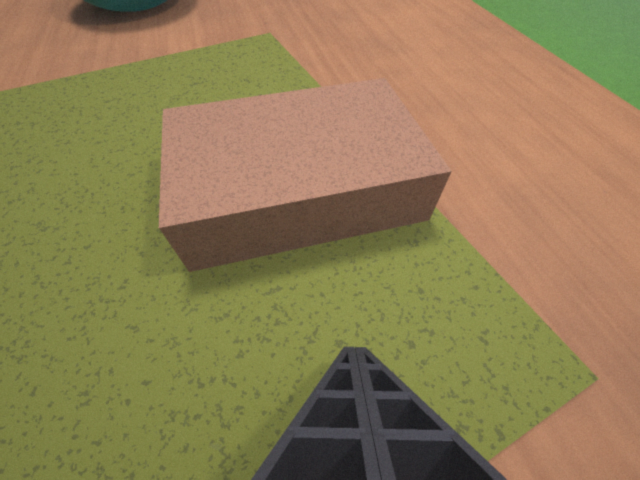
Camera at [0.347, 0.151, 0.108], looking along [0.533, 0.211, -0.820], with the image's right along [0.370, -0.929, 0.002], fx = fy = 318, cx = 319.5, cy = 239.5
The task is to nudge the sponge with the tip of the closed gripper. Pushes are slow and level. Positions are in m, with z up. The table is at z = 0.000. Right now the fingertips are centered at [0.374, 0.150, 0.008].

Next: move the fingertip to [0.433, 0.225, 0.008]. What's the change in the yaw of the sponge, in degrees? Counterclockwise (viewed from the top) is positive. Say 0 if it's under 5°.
-36

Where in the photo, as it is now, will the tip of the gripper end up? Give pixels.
[238, 173]
